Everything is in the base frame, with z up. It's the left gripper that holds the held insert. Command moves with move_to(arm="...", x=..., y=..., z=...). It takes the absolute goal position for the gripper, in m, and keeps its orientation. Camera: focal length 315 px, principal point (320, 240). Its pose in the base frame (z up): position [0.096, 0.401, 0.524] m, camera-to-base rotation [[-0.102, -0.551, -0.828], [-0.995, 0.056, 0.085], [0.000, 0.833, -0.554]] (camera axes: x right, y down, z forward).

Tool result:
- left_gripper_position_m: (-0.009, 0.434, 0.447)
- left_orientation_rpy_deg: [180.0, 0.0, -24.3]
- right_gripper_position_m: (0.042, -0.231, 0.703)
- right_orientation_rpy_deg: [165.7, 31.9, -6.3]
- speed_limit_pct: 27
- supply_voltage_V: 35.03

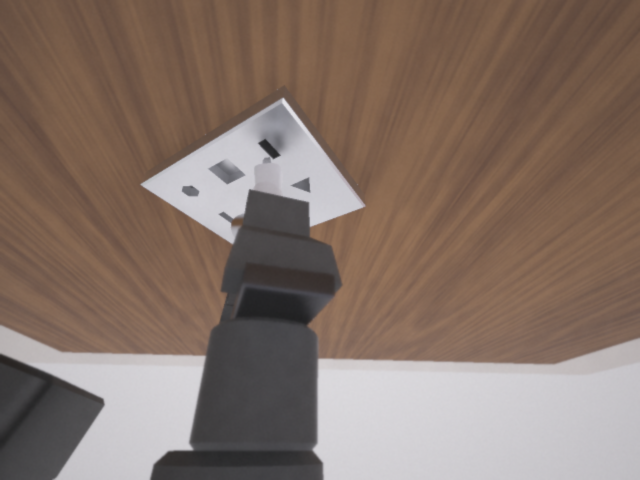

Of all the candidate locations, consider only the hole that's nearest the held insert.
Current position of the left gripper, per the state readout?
(-0.009, 0.434, 0.447)

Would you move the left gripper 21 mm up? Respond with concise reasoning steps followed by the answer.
Now at (-0.009, 0.434, 0.447)
Move by (0.000, 0.000, 0.021)
x: -0.009 + 0.000 = -0.009
y: 0.434 + 0.000 = 0.434
z: 0.447 + 0.021 = 0.468
Answer: move_to(arm="left", x=-0.009, y=0.434, z=0.468)

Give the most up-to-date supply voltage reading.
35.03 V

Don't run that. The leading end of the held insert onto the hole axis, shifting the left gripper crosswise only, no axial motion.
move_to(arm="left", x=-0.005, y=0.433, z=0.447)
